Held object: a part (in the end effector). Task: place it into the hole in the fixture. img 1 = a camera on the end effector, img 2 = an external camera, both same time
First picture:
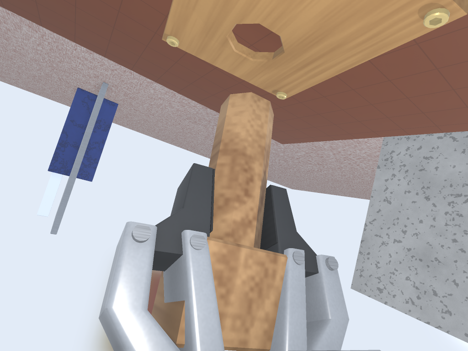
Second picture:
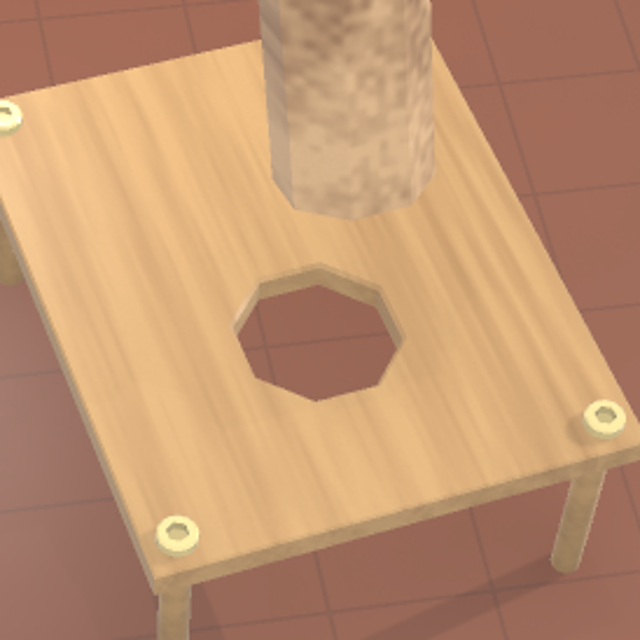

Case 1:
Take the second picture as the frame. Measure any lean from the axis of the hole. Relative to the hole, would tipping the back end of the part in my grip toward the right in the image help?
Yes
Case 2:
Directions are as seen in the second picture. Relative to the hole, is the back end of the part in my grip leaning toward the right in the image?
No
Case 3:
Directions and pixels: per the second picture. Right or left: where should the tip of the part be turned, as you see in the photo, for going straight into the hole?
left
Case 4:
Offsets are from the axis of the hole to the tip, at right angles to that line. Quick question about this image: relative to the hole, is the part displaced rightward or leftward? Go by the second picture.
It's displaced rightward.
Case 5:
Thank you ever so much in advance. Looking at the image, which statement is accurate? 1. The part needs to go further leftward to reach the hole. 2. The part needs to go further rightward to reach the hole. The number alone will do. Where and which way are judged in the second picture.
1
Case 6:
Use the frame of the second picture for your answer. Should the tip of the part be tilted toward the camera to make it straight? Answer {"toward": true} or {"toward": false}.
{"toward": false}
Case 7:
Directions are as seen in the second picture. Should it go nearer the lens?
Yes
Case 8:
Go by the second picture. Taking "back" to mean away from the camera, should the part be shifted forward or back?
forward
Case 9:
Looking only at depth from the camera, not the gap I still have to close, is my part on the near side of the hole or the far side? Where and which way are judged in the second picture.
It's on the far side.
